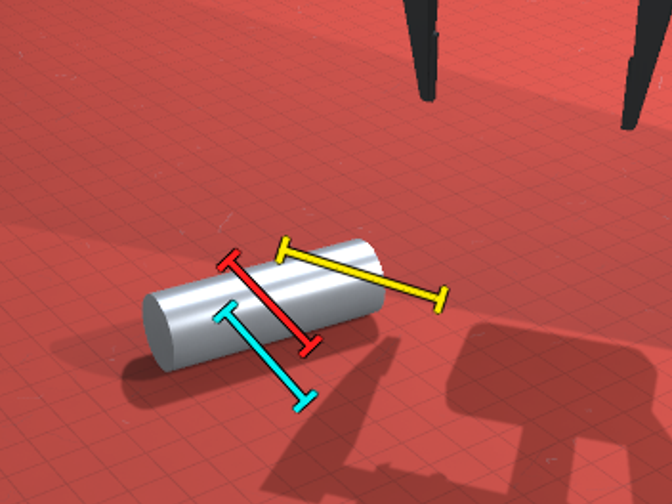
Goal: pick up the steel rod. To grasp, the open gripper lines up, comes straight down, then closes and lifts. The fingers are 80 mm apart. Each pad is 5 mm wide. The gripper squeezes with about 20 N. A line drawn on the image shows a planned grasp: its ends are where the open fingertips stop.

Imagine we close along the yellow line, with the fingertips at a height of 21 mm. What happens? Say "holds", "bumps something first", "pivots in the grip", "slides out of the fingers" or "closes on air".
slides out of the fingers
